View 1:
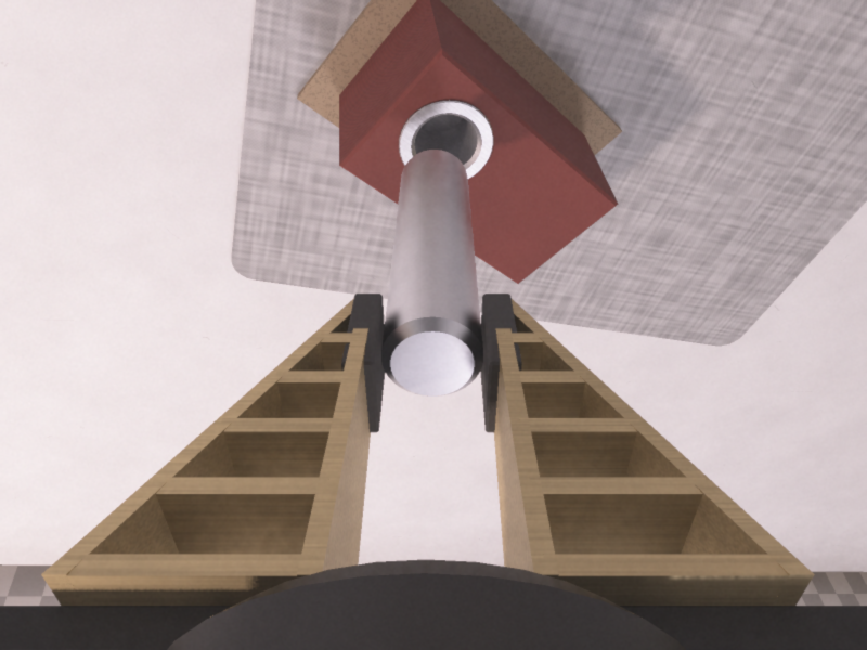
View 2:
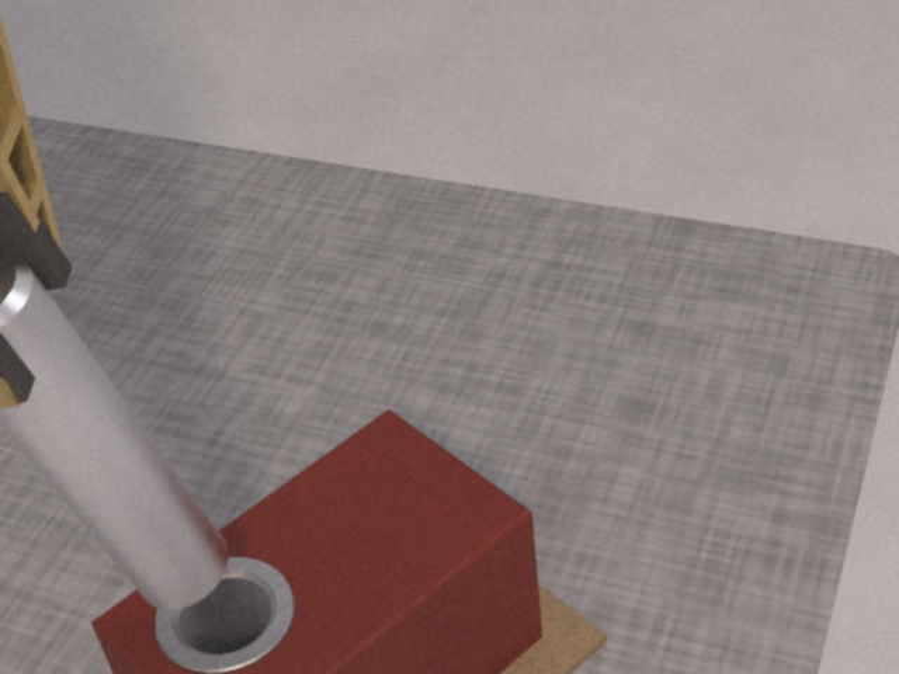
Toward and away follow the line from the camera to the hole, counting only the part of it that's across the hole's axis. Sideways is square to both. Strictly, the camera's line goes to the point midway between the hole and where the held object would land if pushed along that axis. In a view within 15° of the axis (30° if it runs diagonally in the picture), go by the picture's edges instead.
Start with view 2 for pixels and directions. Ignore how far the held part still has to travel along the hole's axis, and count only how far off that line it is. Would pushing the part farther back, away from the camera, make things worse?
No

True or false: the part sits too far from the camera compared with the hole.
False

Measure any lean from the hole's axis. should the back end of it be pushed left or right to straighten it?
right

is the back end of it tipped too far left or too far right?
left

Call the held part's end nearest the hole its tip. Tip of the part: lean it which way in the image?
Left

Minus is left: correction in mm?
4.8 mm

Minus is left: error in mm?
-4.8 mm

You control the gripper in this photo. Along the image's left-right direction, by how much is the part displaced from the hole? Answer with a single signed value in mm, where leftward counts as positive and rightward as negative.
+4.8 mm
